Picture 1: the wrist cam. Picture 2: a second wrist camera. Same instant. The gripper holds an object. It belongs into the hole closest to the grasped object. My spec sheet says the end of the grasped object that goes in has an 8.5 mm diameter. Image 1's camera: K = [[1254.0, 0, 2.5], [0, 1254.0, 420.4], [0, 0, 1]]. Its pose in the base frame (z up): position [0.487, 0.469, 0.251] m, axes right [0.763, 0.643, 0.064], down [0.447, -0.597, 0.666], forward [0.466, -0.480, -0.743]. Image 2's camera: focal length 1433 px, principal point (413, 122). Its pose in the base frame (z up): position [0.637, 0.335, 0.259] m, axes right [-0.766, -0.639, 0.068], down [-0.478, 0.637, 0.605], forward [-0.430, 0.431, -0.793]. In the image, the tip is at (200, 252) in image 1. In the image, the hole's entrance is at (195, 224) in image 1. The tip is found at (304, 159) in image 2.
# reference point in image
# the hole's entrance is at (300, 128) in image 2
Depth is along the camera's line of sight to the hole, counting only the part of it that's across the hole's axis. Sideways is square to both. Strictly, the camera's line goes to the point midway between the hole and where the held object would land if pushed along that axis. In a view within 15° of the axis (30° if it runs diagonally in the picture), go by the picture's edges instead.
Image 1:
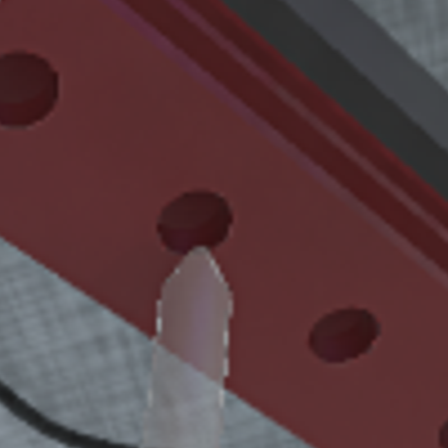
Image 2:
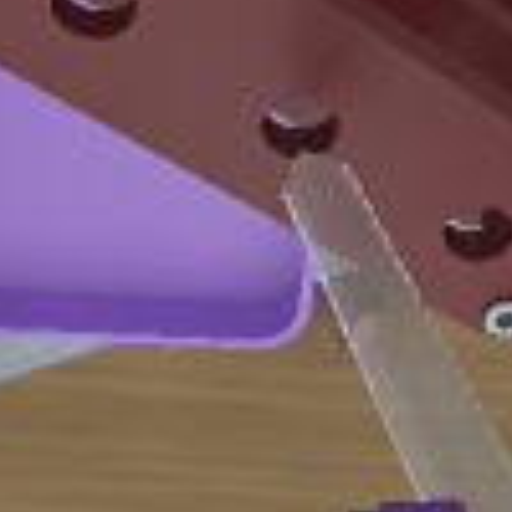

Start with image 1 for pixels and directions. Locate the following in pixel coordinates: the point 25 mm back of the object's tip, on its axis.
(184, 406)

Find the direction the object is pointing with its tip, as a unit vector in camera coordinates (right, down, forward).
[0.16, -0.78, 0.60]

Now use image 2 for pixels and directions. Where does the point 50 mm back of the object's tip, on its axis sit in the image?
(426, 402)

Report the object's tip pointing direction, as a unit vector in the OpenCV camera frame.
[-0.29, -0.43, 0.86]

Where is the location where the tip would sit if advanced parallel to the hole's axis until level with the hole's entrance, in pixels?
(304, 128)

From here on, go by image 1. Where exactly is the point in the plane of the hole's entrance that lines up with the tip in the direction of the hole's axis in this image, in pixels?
(191, 224)

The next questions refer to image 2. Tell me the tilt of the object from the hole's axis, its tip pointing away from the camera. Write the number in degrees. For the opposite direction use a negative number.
11

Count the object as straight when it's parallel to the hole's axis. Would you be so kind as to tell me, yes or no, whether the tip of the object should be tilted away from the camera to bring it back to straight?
No

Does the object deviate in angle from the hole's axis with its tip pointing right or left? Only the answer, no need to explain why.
left

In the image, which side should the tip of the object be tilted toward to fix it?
Right
